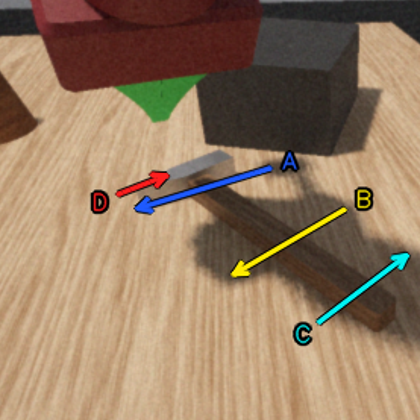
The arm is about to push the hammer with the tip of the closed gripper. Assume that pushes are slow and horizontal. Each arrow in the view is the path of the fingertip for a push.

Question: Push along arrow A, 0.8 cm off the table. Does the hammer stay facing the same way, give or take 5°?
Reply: No.
